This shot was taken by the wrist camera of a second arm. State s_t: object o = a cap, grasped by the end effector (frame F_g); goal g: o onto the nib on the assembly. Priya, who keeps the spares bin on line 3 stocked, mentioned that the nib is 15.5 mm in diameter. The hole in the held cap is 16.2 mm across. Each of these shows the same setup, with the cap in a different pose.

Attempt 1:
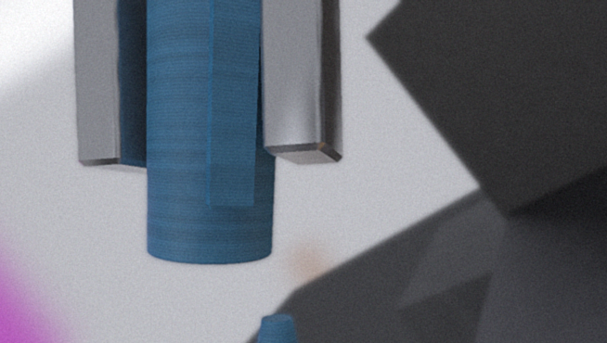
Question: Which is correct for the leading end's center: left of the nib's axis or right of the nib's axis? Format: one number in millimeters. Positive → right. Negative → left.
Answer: -9.7
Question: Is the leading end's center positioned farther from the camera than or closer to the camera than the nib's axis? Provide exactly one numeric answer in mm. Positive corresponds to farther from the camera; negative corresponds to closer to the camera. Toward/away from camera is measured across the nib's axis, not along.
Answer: +4.5
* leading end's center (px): (210,251)
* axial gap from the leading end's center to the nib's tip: 9.8 mm

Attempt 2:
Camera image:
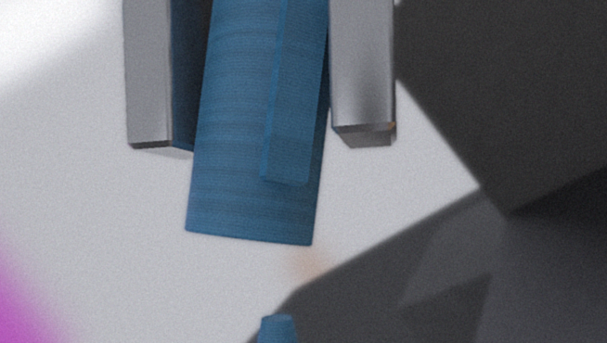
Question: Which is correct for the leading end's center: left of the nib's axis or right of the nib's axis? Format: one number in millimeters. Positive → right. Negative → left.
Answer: -3.9
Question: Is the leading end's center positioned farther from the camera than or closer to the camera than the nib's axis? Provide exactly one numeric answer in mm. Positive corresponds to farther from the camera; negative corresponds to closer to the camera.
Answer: +1.6
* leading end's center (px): (248,238)
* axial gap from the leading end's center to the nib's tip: 11.8 mm

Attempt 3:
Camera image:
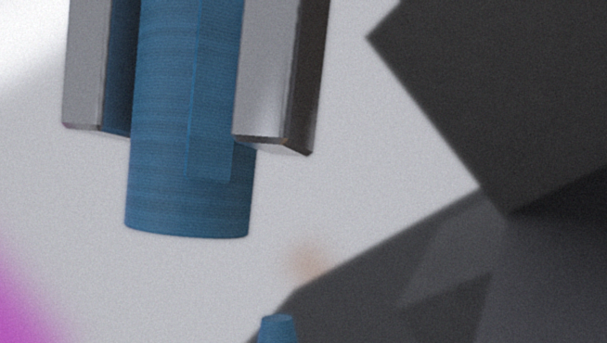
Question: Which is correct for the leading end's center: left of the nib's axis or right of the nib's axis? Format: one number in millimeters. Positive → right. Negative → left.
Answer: -13.1
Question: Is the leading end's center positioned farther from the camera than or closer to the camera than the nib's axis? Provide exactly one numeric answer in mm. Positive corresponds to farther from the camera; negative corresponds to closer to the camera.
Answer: +5.8
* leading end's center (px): (187,230)
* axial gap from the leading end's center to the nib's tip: 13.2 mm

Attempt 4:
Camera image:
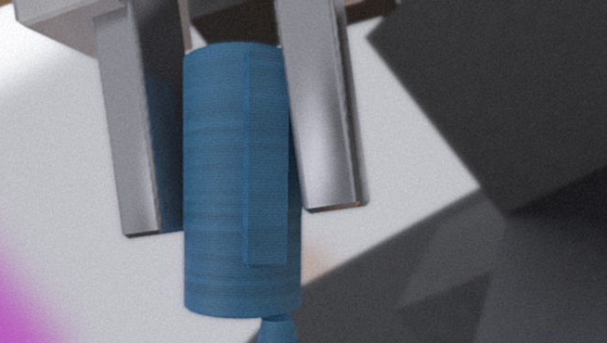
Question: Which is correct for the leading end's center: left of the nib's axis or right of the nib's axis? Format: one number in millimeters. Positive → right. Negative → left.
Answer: -5.2
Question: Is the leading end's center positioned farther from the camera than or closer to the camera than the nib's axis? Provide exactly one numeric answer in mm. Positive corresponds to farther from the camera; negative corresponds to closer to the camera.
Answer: +7.7
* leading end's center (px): (242,304)
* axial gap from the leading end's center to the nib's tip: 0.5 mm

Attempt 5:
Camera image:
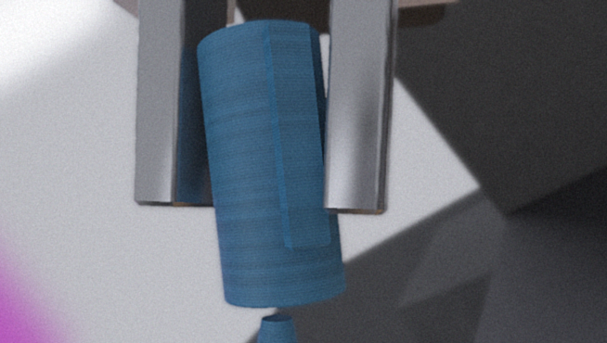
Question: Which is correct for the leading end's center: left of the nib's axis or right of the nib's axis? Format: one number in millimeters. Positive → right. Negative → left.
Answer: +1.4
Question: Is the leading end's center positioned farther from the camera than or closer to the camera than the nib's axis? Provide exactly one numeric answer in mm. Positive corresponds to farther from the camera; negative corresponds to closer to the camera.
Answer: +5.0
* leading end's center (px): (284,293)
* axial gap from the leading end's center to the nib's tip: 2.5 mm
